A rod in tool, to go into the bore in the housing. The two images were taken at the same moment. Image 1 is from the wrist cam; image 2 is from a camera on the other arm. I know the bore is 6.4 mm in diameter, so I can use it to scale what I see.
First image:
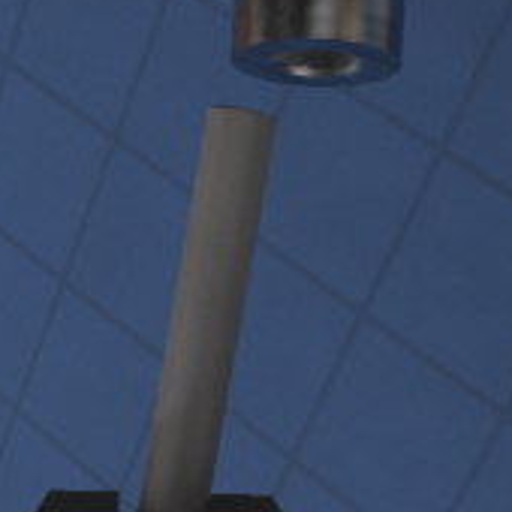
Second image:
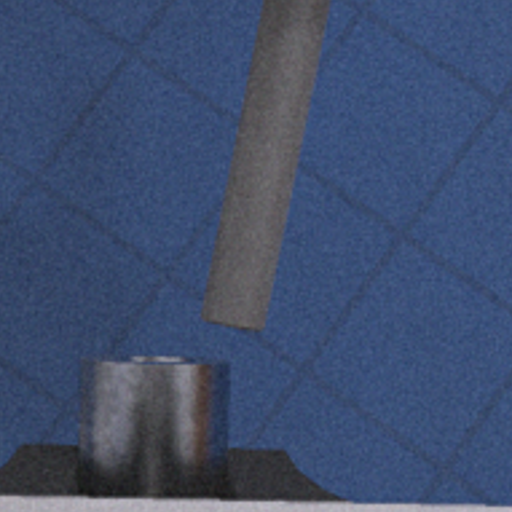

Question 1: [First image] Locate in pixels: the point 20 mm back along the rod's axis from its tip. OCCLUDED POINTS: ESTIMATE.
(200, 357)
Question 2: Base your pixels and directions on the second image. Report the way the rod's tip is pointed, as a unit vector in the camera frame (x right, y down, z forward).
[-0.20, 0.97, 0.11]
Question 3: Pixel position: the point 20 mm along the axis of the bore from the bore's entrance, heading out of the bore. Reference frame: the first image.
(302, 319)
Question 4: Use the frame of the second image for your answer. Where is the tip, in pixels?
(231, 326)
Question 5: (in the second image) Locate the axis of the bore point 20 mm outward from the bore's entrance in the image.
(160, 129)
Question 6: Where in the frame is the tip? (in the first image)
(244, 112)
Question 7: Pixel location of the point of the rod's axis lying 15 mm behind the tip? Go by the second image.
(265, 156)
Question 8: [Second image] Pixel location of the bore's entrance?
(155, 359)
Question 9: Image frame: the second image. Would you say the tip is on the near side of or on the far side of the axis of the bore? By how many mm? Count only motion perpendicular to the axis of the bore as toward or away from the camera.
near side, 1 mm
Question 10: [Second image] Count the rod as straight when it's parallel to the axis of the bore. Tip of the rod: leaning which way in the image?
Left
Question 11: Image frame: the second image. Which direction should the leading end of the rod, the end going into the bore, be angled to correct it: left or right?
right
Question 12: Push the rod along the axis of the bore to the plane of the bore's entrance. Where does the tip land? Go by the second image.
(230, 361)
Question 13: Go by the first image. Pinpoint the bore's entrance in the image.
(315, 63)
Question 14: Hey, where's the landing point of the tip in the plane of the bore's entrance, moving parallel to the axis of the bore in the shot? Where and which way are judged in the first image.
(246, 74)
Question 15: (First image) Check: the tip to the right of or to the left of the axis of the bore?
left
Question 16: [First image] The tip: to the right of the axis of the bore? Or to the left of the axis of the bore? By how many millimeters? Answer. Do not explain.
left, 5 mm
